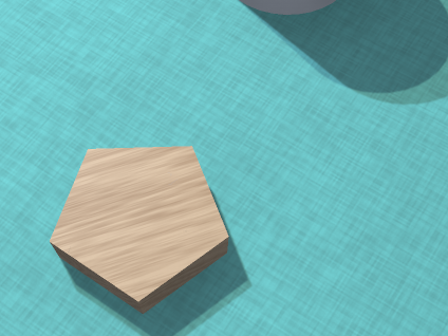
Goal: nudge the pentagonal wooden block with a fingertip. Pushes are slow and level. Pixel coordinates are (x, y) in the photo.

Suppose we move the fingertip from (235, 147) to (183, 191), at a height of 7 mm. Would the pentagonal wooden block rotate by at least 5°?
No.
